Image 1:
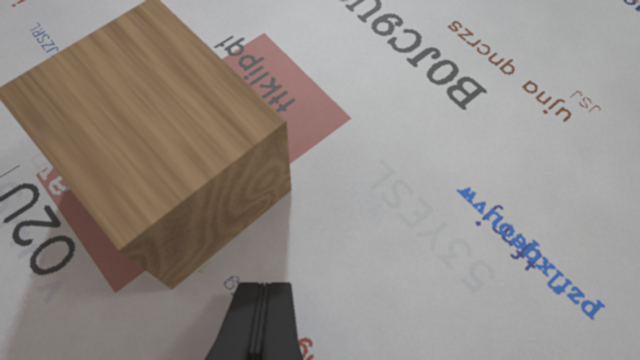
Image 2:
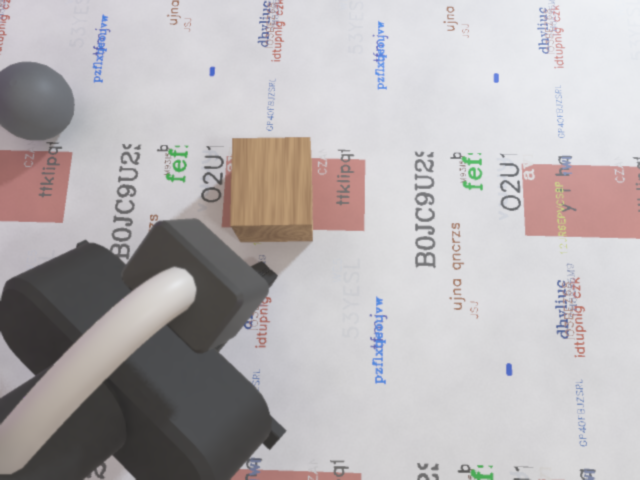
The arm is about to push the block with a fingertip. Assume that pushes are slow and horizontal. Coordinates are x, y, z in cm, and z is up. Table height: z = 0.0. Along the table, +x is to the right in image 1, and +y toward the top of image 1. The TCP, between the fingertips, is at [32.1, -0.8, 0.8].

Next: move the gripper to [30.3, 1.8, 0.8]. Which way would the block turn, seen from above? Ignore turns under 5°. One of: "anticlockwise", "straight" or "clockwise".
straight
